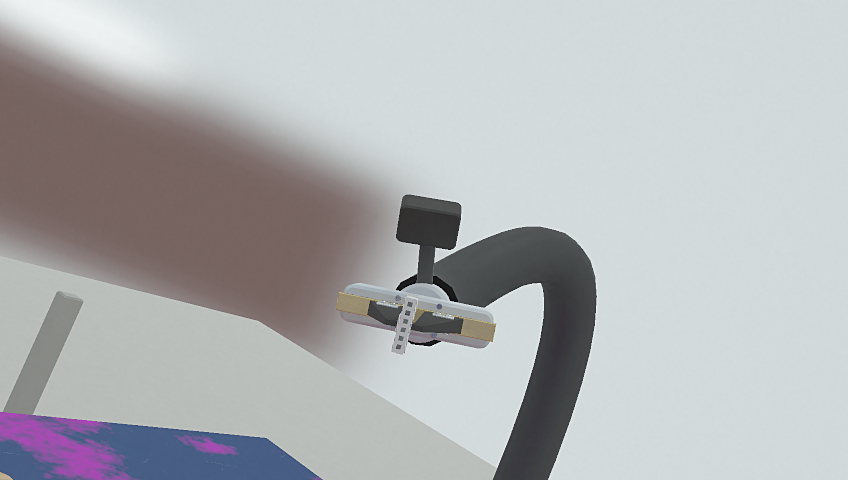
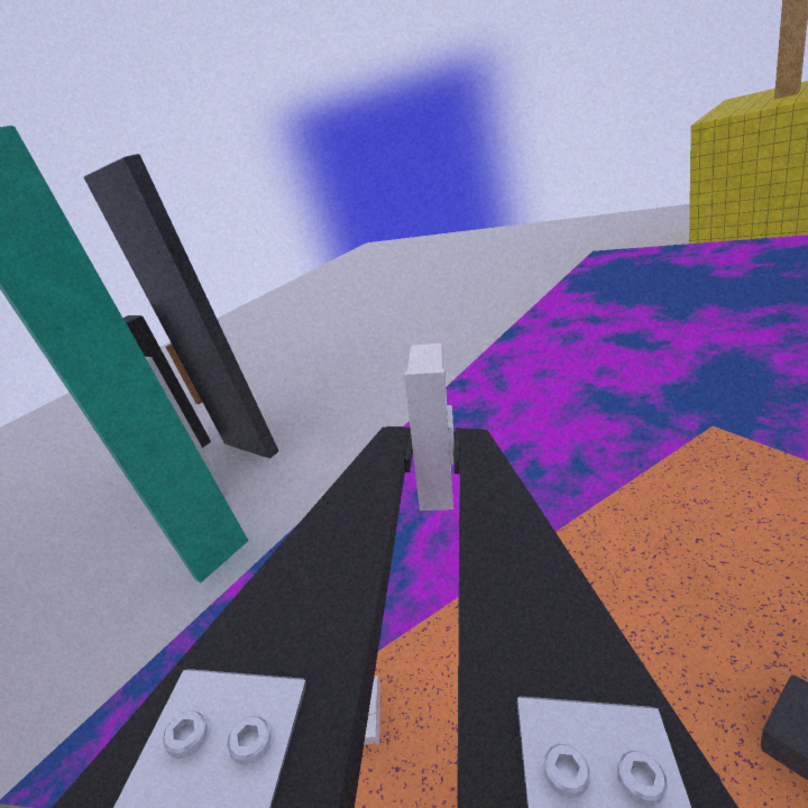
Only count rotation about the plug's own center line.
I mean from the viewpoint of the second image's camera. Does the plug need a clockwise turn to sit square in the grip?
Yes
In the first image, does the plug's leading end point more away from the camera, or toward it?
Toward
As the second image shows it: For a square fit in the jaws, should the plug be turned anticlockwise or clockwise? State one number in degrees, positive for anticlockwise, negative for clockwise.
-4
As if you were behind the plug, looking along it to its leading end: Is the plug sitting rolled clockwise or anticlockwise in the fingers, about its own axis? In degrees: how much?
Anticlockwise, 4°
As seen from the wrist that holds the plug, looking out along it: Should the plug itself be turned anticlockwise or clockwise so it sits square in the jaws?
Clockwise
